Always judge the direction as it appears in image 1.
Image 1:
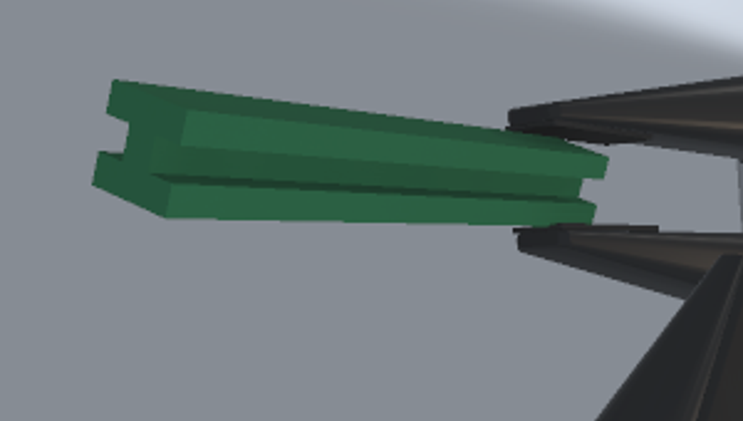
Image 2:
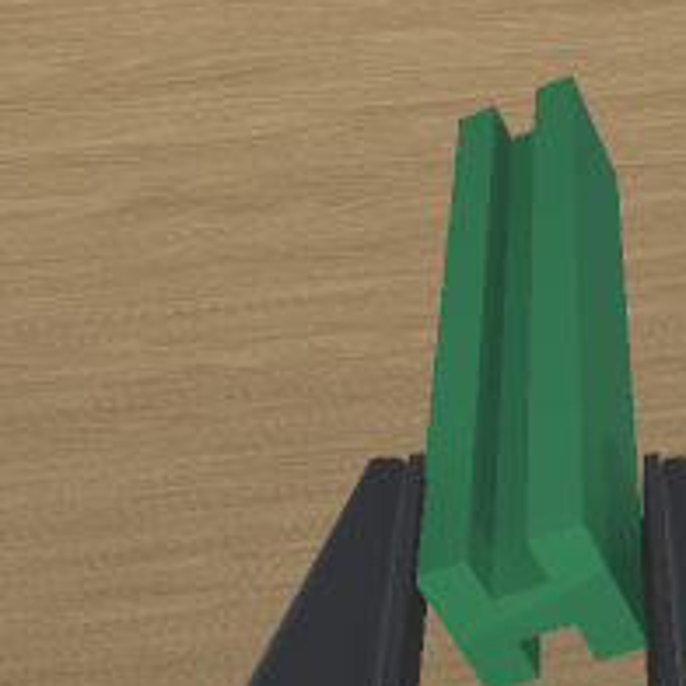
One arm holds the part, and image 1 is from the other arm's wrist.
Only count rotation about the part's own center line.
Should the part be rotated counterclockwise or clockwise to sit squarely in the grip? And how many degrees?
Counterclockwise, 23 deg
